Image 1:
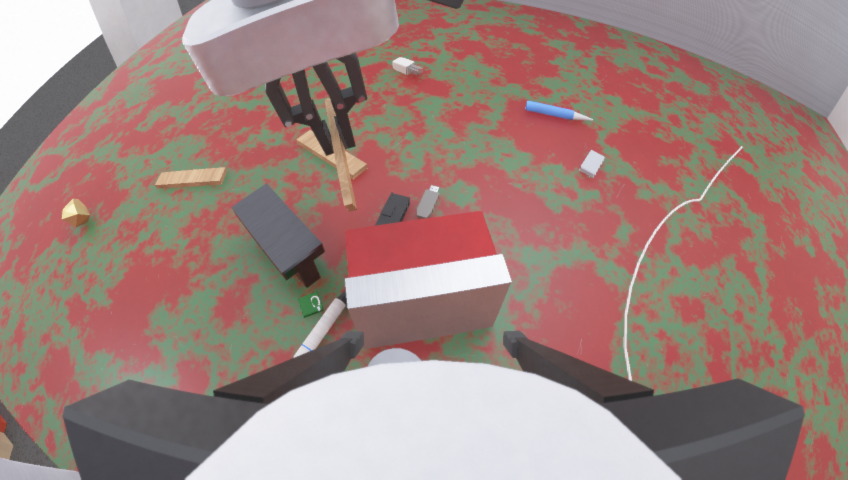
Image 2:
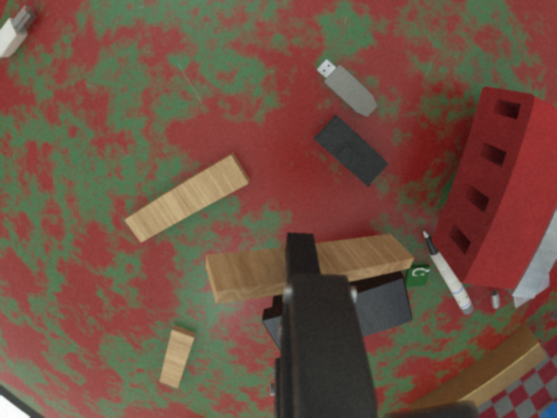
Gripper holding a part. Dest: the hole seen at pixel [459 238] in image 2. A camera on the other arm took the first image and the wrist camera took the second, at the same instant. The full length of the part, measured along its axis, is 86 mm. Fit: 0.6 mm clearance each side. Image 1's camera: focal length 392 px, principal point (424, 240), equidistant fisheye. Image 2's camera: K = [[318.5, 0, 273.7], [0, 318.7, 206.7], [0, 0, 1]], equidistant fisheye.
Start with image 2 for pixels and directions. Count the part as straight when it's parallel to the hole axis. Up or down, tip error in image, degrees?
Up 14°

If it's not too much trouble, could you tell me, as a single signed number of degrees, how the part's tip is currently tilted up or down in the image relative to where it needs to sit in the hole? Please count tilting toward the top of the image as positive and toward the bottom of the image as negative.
+14°

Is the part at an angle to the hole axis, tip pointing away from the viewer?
Yes

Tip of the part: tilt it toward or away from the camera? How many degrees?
Toward, 21°

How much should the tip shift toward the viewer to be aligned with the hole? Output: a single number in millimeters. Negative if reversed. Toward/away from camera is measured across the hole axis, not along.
2

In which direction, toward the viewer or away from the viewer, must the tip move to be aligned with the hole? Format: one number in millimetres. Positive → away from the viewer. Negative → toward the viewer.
-2

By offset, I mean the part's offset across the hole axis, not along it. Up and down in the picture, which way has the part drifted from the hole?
Down

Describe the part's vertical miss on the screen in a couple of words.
Too far down
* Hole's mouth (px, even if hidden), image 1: (370, 243)
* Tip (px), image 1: (350, 207)
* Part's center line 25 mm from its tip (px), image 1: (344, 175)
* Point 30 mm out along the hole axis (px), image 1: (366, 208)
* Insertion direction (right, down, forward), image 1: [0.18, 0.81, -0.56]
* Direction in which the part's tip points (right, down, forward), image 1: [0.24, 0.96, -0.16]
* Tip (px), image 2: (400, 250)
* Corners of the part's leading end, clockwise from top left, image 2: (390, 233), (414, 257), (409, 268), (386, 243)
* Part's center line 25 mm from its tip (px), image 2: (357, 258)
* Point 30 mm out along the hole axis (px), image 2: (408, 227)
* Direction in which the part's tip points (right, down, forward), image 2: [0.93, -0.06, 0.36]
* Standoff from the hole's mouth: 31 mm
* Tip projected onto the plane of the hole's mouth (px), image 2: (452, 259)
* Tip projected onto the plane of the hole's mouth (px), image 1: (354, 243)
